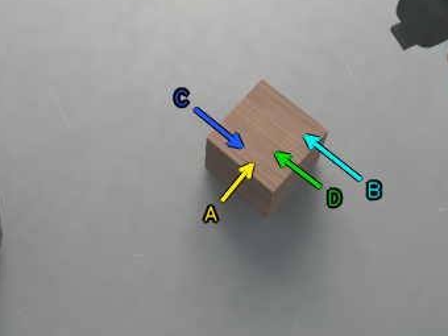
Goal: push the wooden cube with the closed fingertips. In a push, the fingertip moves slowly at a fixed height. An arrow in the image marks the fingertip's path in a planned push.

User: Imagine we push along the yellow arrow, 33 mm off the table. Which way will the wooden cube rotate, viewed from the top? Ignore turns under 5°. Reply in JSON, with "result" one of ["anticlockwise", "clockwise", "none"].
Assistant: {"result": "none"}
